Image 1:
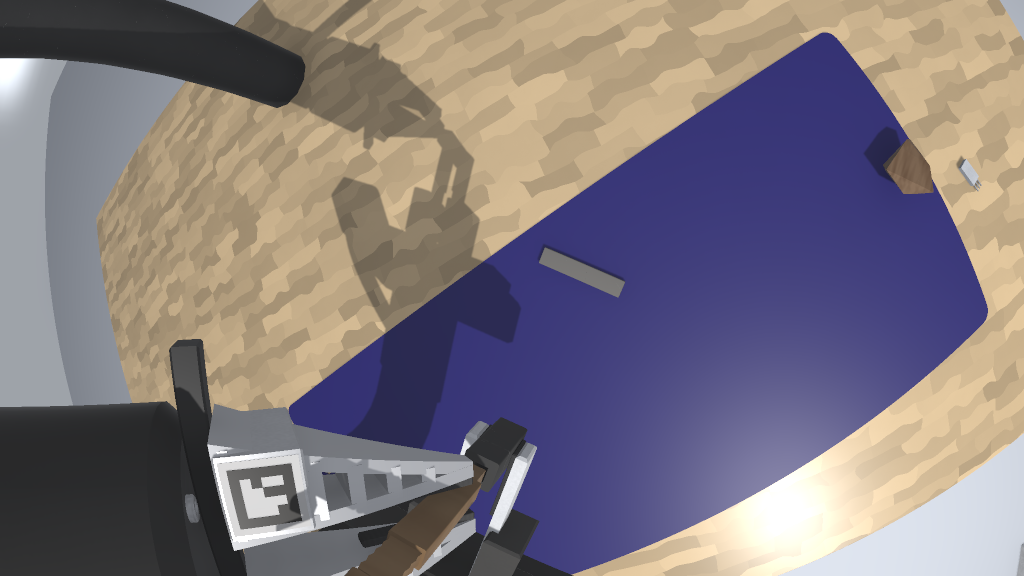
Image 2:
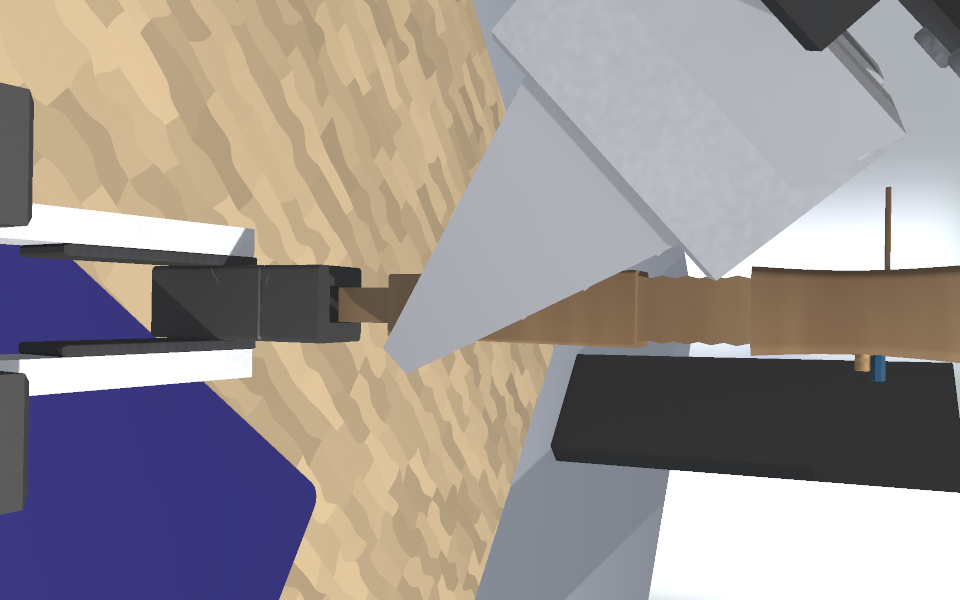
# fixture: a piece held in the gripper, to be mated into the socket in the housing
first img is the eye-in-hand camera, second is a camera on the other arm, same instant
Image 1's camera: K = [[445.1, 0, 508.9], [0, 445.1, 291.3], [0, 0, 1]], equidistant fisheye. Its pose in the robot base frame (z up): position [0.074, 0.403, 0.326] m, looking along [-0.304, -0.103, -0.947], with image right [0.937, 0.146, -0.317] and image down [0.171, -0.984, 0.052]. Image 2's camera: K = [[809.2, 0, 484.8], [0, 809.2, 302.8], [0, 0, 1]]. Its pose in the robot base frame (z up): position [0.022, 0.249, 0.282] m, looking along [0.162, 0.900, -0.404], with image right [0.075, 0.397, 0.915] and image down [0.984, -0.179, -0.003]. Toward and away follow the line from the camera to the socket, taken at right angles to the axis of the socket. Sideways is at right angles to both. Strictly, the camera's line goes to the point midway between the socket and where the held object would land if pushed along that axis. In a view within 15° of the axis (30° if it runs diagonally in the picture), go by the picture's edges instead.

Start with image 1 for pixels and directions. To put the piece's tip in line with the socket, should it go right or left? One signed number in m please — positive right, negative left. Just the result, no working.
0.0000
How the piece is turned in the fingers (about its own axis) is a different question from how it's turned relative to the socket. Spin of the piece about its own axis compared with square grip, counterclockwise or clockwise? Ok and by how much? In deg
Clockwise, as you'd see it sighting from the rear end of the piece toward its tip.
clockwise, 20°
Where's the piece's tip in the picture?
(476,472)
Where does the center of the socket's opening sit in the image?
(477,471)
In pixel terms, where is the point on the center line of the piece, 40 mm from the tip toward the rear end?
(404,550)
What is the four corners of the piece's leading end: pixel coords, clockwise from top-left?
(471,462), (486,469), (481,482), (466,475)
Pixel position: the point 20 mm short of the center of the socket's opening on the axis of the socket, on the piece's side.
(447,504)
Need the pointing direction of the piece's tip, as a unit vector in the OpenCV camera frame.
[0.30, -0.06, 0.95]
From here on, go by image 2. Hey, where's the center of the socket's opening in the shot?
(340,304)
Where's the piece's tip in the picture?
(347,304)
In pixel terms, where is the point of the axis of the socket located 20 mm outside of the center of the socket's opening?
(474,306)
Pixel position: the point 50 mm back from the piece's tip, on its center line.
(731,310)
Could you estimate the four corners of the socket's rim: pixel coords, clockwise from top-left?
(330,285), (351,286), (350,322), (329,323)
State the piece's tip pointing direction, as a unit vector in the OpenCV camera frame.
[-0.91, -0.01, 0.40]
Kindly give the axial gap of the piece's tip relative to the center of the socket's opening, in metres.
0.0011 m
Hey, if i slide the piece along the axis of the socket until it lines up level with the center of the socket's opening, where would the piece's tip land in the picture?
(340,304)
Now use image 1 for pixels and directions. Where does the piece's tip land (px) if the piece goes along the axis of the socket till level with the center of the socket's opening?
(477,471)
